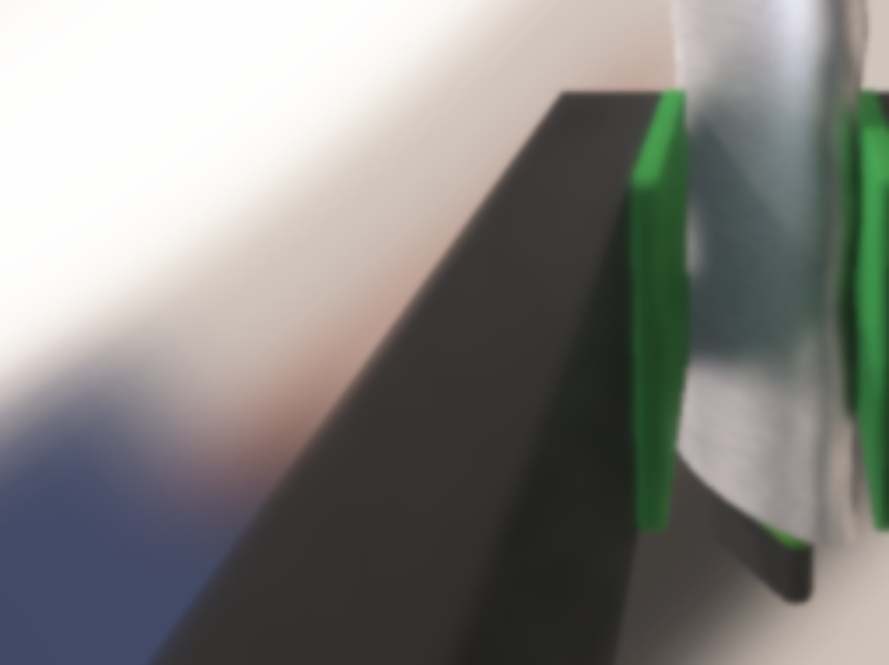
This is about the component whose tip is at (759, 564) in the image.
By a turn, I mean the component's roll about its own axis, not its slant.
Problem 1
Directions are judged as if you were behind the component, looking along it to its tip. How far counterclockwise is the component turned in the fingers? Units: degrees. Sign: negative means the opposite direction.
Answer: 31

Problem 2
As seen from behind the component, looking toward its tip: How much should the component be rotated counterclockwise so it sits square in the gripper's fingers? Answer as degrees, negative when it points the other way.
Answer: -31
